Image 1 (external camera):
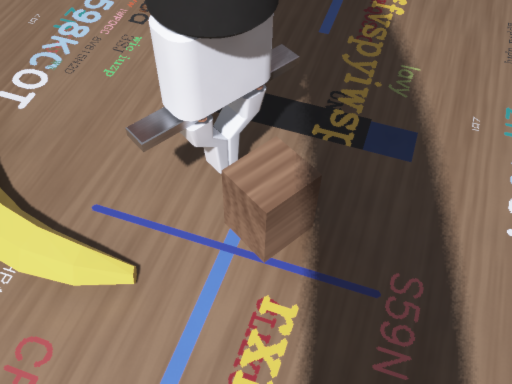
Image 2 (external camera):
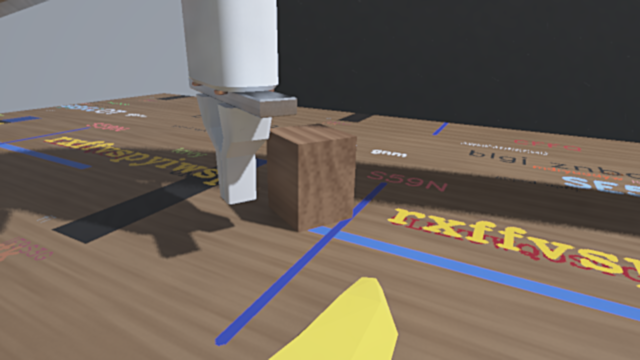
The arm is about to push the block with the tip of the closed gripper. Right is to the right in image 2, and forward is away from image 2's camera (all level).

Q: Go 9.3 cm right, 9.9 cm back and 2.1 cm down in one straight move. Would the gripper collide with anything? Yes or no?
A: Yes
